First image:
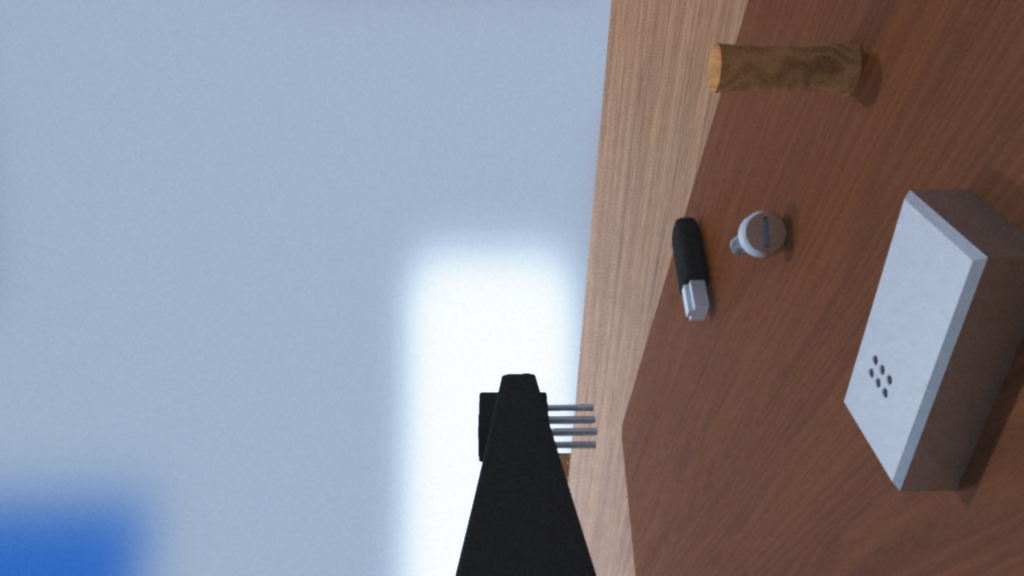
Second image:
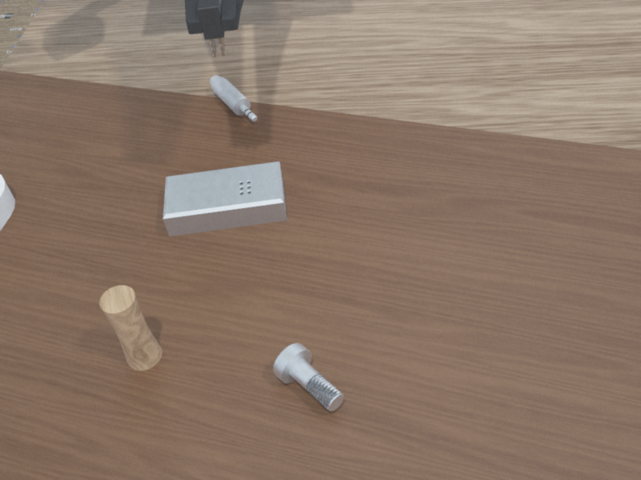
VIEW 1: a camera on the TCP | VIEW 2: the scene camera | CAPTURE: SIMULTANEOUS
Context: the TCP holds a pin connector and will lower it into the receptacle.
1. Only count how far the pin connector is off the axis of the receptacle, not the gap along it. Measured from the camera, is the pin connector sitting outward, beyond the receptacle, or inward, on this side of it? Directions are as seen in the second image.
Outward
